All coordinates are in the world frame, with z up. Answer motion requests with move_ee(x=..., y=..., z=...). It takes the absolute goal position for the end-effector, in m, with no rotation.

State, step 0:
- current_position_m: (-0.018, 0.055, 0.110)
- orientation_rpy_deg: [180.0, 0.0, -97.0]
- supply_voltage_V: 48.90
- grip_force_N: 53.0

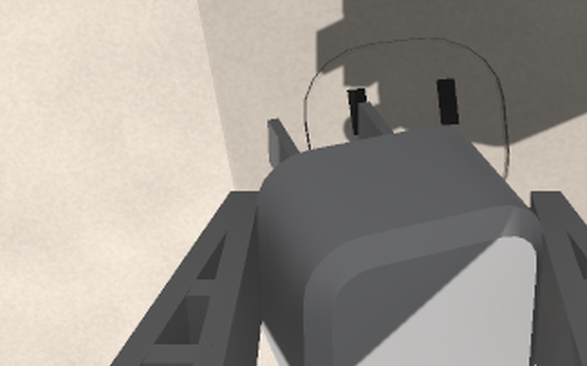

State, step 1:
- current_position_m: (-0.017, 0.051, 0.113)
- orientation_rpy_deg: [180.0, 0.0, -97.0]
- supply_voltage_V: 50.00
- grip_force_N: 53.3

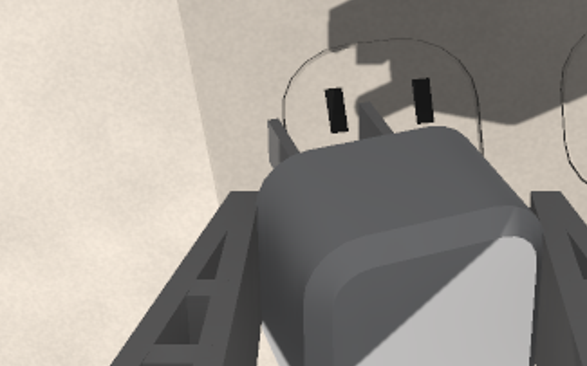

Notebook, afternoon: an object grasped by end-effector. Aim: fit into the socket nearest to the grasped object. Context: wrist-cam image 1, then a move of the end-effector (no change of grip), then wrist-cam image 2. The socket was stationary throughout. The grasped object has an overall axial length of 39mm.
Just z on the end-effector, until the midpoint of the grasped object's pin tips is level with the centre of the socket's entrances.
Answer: move_ee(x=-0.017, y=0.051, z=0.099)
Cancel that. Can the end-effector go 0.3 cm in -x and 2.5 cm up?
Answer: move_ee(x=-0.020, y=0.051, z=0.138)
